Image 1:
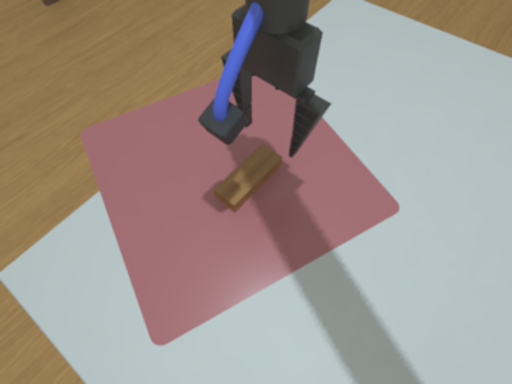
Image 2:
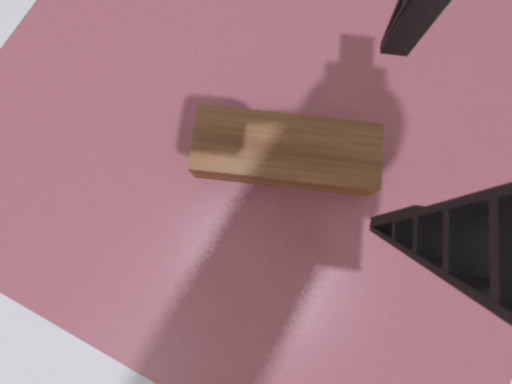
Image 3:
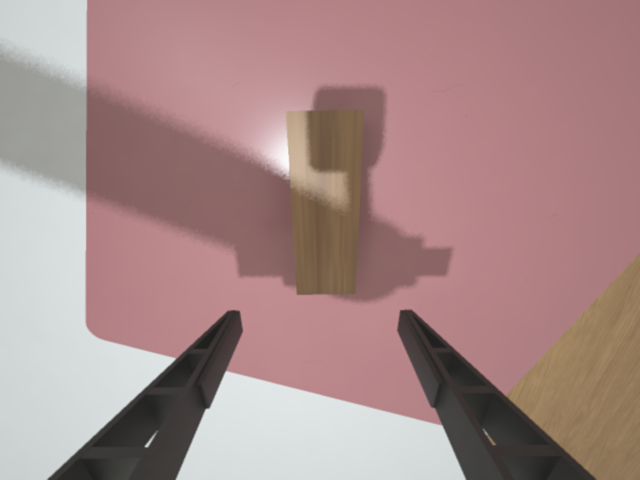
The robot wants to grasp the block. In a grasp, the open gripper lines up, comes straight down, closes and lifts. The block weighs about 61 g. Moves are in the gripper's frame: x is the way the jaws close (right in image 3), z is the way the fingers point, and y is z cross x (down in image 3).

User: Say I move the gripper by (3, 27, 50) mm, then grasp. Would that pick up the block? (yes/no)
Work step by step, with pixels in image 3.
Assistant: Open fingertips: (271, 304) and (375, 303)
Their height above the table: 16 mm
Way in: clear.
Between the pads: nothing. They close 6 mm to the side of it.
Answer: no

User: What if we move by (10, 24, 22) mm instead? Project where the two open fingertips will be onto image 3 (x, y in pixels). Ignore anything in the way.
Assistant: (274, 327) and (398, 327)

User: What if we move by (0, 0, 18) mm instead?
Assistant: (251, 299) and (388, 298)

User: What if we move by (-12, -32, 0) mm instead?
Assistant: (206, 262) and (380, 261)

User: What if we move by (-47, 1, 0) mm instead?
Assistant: (147, 323) and (303, 322)

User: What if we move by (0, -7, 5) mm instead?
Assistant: (243, 303) and (396, 302)

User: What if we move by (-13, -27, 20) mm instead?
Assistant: (223, 254) and (367, 253)

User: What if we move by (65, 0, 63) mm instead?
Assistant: (355, 263) and (457, 262)

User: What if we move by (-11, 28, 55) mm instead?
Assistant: (254, 300) and (355, 300)
